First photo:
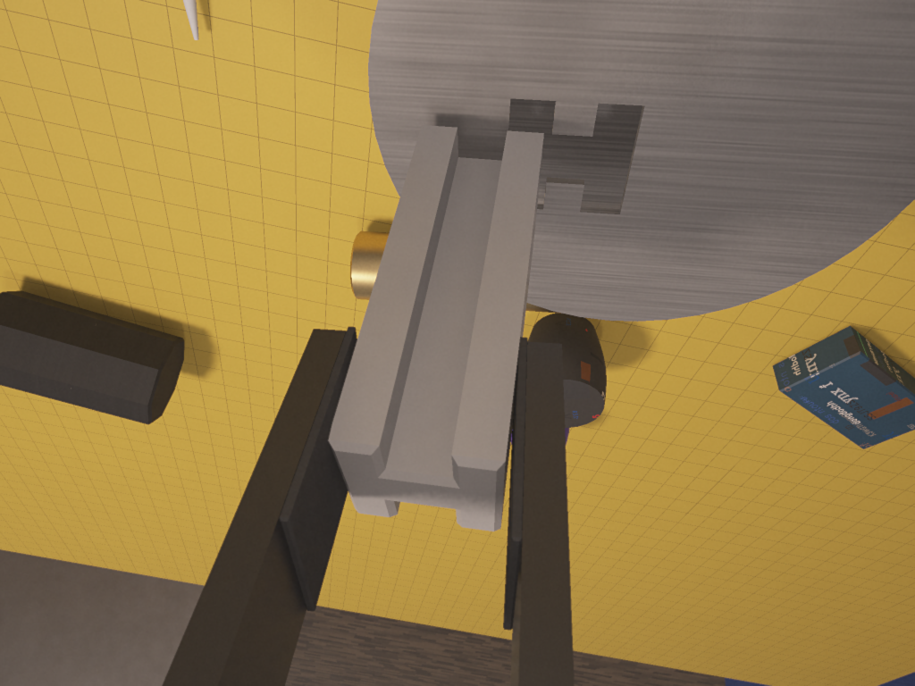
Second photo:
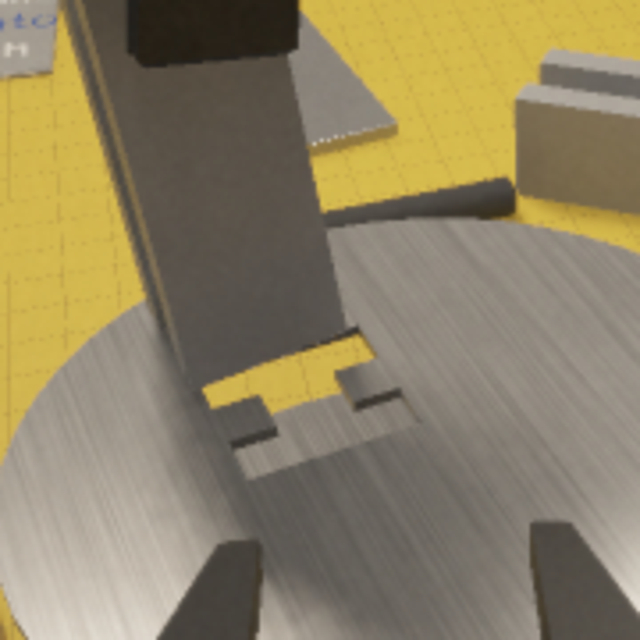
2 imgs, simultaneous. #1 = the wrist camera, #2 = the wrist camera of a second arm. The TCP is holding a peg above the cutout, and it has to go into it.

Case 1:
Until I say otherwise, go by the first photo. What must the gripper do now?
Tilt the peg's tail end 2° to the right and 5° nearer to the camera, pivoting on its leading end. Move the peg 20.3 mm to the right and 3.3 mm nearer to the camera. Then guide it straight in.
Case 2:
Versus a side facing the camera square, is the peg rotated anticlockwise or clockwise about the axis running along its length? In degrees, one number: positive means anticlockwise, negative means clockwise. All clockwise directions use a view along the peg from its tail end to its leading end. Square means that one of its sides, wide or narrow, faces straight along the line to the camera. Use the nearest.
9
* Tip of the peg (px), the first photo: x=482, y=174
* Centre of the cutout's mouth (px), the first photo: x=568, y=160
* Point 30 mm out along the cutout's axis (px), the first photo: x=569, y=240
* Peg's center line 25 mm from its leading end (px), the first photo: x=468, y=248
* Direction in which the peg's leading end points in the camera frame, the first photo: [0.15, -0.80, 0.58]
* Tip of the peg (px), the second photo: x=247, y=324
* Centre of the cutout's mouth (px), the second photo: x=306, y=397
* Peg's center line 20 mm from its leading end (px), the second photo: x=223, y=229
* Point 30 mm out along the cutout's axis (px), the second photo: x=290, y=248
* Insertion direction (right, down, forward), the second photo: [0.00, 0.87, 0.50]
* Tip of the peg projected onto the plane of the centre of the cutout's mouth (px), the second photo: x=248, y=337
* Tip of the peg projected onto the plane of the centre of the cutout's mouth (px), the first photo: x=483, y=167
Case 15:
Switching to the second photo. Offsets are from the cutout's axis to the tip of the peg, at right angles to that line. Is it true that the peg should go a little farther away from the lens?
No
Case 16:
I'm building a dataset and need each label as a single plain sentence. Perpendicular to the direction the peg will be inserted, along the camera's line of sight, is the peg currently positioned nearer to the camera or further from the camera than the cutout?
It is positioned further from the camera.
